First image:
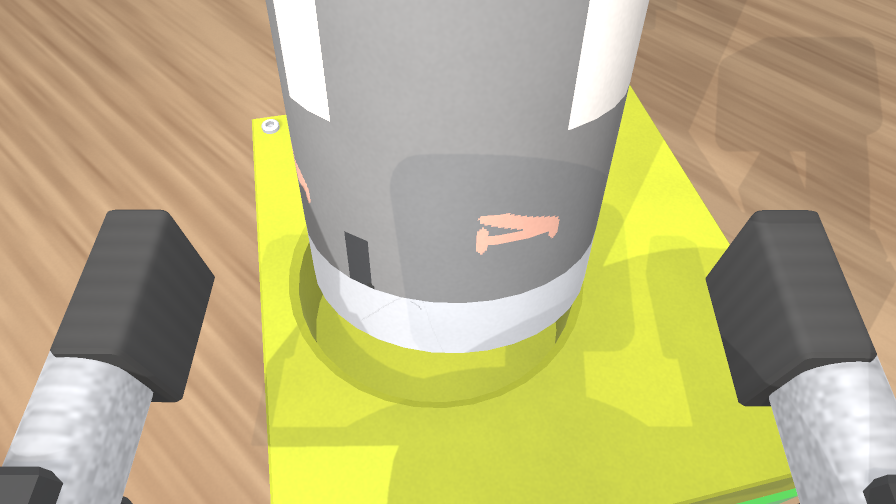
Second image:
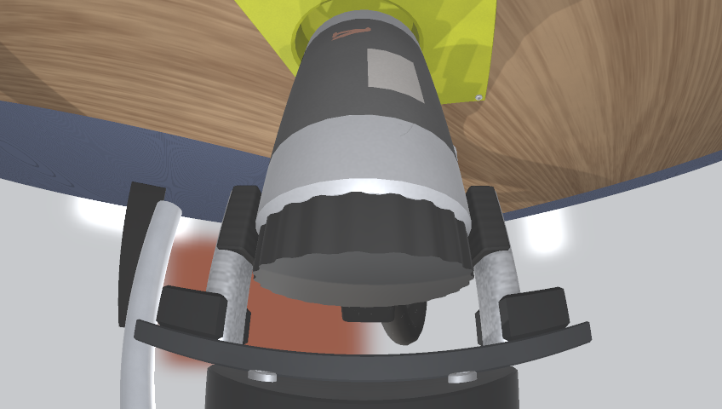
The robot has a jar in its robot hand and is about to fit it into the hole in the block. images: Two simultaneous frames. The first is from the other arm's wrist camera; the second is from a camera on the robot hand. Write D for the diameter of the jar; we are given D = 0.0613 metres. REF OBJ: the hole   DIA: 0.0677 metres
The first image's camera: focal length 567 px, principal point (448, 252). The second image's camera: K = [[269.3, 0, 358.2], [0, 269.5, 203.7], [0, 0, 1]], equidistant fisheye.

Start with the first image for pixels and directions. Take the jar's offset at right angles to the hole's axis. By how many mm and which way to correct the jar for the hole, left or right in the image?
3 mm left

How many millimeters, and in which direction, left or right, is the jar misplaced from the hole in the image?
3 mm, right

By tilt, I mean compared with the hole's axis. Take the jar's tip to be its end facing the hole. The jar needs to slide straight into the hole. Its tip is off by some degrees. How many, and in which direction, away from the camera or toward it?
15 degrees, toward the camera.

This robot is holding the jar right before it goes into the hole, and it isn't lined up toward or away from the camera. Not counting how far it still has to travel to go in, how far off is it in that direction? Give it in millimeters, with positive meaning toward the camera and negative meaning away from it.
+2 mm

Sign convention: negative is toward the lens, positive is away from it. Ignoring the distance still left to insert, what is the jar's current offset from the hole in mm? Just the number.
-2

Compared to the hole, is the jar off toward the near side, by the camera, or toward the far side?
Toward the near side, 2 mm.
